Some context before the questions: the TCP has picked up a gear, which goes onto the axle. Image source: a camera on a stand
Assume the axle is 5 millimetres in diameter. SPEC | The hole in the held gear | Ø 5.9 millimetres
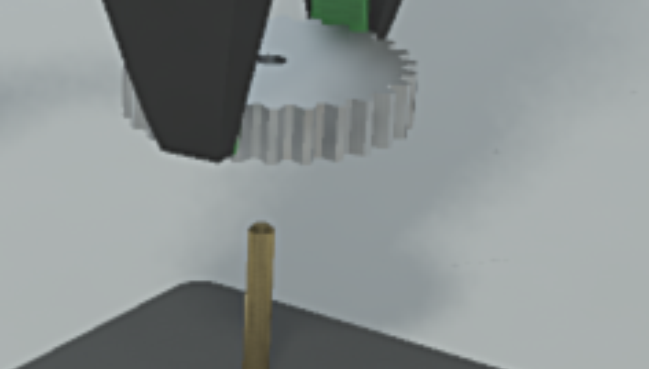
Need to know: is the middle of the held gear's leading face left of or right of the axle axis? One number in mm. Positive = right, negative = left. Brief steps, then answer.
Lower end at (268, 113), axle at (262, 224)
Gap along the axis ≈ 21.5 mm
Pushed straight on, it lands at (263, 225)
Its miss has a component of 1.4 px right
Scale that way ≈ 5.48 px/mm
Offset = 1.4 / 5.48 = 0.3 mm
So: 0.3
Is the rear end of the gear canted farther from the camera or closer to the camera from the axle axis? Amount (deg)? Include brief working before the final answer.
If it were straight, the gear would be seen about 71° from end-on
It's seen about 70° from end-on
Its rear end leans 71 - 70 = 1° closer to the camera, so its lower end points farther from the camera
So: 1 degree closer
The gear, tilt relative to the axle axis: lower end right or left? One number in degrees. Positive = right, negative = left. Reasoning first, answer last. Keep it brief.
Lower end at (268, 113)
10 mm back along its center line: (270, 60)
If it were straight, that would be at (270, 60)
The difference has a component of 0.1 px right
At about 5.62 px/mm, that's 0.1 / 5.62 = 0.0 mm
Its rear end leans asin(0.0 / 10) = 0° that way
So: 0
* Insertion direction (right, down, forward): [-0.05, 0.90, 0.43]
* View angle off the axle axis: 68 degrees
